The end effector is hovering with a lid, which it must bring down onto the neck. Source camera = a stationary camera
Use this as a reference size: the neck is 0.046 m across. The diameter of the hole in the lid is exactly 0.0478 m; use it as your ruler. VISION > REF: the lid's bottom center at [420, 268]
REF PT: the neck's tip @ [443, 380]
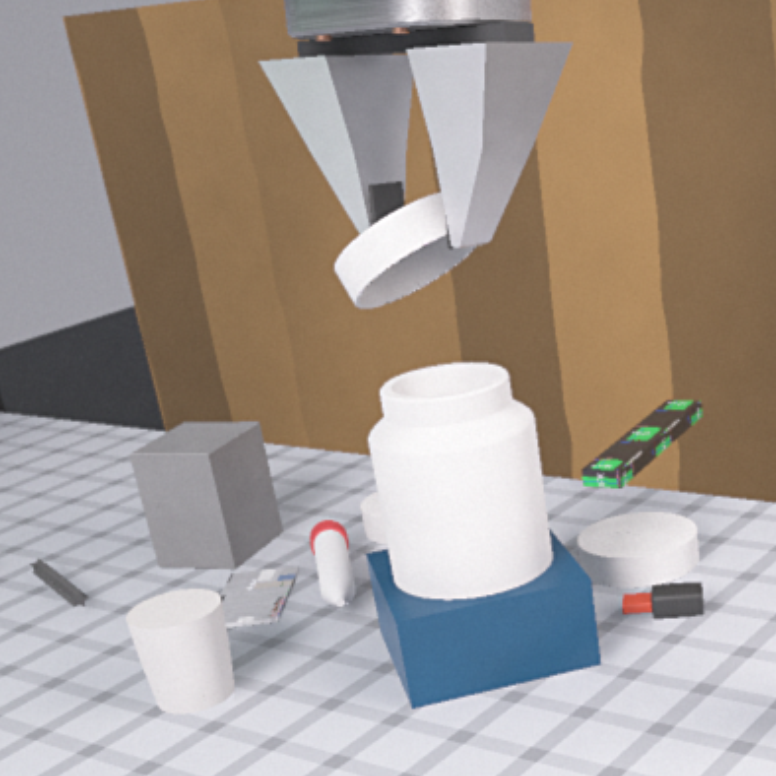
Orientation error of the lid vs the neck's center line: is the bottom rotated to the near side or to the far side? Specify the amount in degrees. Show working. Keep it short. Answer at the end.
If it were straight, the lid would be seen about 80° from end-on
It's seen about 104° from end-on
Its upper end leans 104 - 80 = 24° to the far side, so its bottom points to the near side
Answer: 24 degrees to the near side
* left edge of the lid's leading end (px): [355, 305]
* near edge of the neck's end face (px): [446, 396]
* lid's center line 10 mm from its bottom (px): [405, 243]
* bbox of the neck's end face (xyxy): [382, 362, 505, 399]
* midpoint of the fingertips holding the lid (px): [427, 245]
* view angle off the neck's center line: 75 degrees
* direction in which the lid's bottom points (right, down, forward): [0.50, 0.86, 0.04]
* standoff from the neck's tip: 40.0 mm
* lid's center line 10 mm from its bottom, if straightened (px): [415, 238]
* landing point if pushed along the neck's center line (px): [438, 382]
